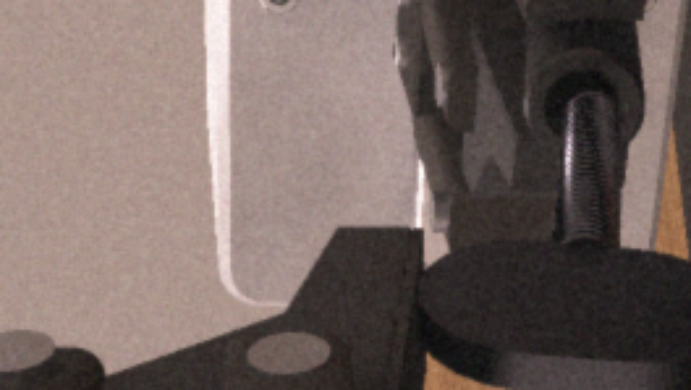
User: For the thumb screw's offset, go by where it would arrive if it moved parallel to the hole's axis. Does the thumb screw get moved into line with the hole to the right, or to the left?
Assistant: left
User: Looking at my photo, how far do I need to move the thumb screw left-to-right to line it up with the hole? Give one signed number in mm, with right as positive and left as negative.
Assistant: -0.6 mm
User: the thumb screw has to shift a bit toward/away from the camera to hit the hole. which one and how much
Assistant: away, 1.5 mm
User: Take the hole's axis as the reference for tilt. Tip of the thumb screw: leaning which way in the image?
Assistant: Right
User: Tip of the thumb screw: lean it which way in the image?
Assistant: Left
